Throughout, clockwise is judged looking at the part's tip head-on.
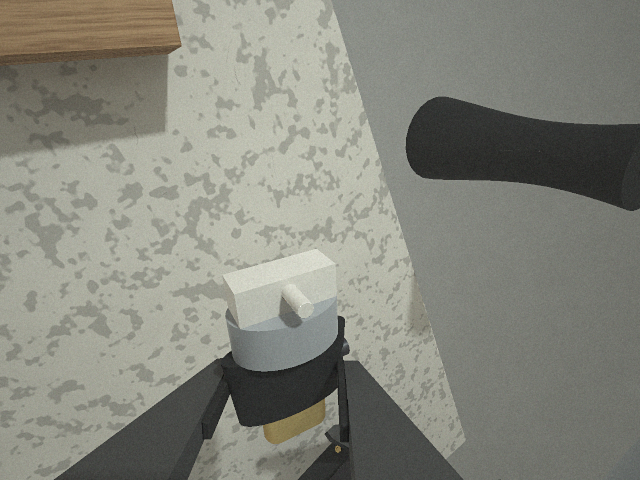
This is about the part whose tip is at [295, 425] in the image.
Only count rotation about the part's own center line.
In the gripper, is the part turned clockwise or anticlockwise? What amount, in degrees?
29° clockwise

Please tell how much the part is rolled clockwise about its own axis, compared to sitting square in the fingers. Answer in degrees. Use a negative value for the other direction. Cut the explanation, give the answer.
29
